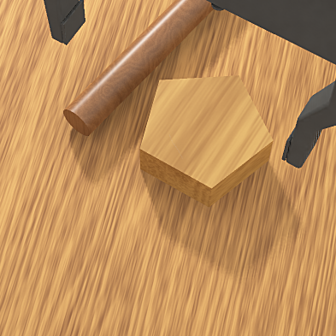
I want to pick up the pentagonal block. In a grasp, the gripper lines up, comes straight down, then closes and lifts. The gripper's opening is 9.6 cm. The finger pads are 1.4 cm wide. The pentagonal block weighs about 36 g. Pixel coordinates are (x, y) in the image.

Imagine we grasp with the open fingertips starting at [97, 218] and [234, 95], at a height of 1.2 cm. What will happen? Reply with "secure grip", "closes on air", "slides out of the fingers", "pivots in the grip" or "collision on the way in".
collision on the way in
